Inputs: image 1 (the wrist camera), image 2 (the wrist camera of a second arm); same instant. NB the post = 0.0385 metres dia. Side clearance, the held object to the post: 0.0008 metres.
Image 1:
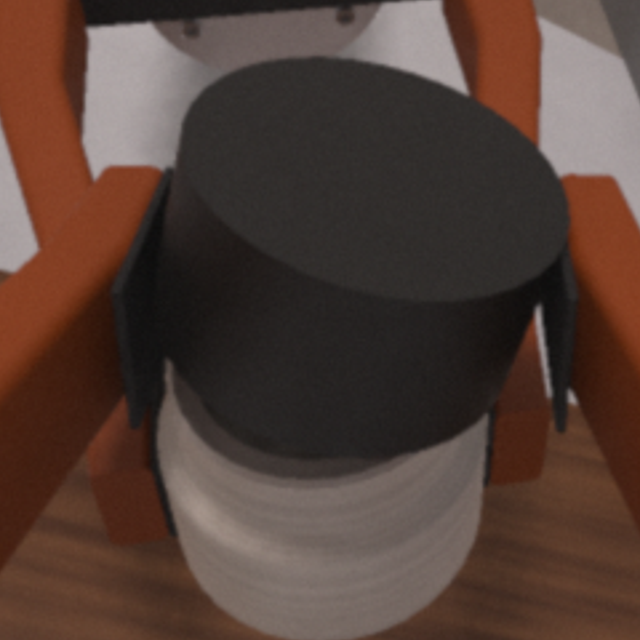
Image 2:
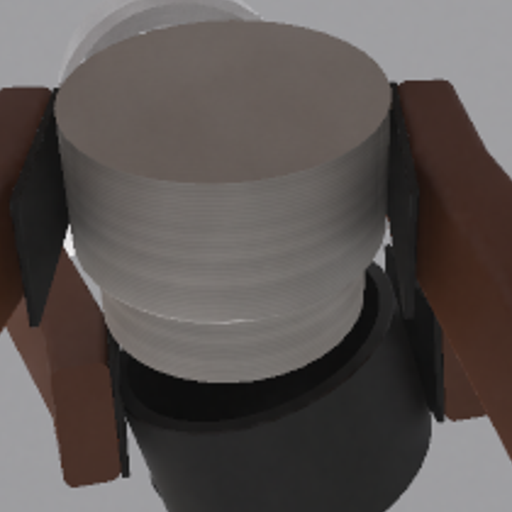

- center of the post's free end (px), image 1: (319,353)
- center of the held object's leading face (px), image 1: (336,317)
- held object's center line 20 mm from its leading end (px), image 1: (374,190)
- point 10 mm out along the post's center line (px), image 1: (315,302)
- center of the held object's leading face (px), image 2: (252,327)
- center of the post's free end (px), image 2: (234,292)
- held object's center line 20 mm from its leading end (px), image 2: (289,427)
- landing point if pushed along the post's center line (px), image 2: (250,290)
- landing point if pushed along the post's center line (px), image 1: (338,353)
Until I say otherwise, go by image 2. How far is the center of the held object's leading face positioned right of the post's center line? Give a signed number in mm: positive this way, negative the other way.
+2.5
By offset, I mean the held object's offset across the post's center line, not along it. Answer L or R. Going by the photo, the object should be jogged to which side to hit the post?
L
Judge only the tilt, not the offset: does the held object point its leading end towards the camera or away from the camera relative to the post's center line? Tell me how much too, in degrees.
away, 7°
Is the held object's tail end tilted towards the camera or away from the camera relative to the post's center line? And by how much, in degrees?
towards, 7°
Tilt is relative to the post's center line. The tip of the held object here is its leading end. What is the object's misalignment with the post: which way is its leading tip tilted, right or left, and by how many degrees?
Left, 15 degrees
